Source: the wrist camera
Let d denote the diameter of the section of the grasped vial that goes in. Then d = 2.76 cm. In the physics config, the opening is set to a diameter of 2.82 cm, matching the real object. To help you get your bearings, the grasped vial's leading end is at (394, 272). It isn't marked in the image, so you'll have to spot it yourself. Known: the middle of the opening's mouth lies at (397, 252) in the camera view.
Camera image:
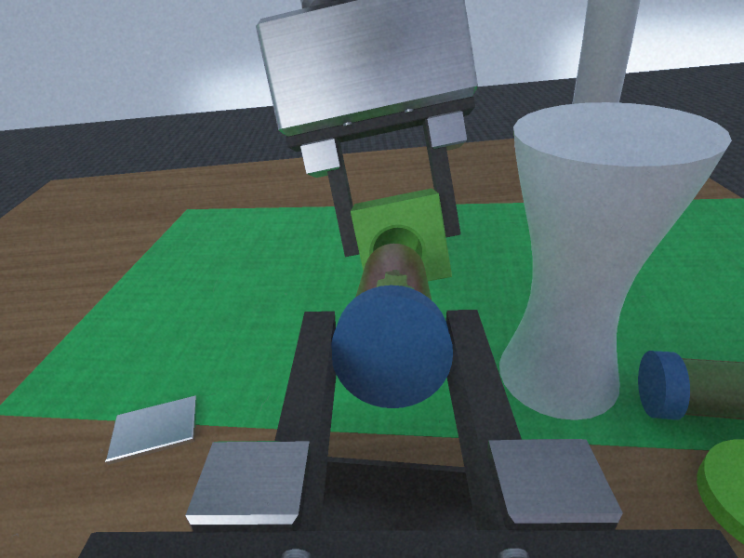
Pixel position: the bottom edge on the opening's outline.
(397, 276)

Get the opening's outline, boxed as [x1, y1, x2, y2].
[372, 228, 422, 276]

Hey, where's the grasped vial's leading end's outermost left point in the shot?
(367, 272)

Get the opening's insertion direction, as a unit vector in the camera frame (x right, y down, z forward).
[0.03, -0.27, 0.96]

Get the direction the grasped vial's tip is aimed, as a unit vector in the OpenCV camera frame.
[0.06, -0.27, 0.96]

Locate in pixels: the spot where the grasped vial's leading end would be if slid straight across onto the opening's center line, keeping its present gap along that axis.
(400, 277)

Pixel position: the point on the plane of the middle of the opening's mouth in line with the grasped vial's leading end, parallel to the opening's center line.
(392, 249)

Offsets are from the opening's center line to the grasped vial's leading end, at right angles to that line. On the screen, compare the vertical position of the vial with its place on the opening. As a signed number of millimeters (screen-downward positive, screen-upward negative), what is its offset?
-1.9 mm

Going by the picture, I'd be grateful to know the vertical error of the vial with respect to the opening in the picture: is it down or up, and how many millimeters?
Up, 1.9 mm

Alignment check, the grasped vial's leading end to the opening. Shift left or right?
Right

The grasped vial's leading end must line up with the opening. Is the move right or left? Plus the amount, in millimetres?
2.9 mm right

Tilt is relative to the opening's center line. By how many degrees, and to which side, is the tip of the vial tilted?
2° to the right

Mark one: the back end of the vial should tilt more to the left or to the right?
right
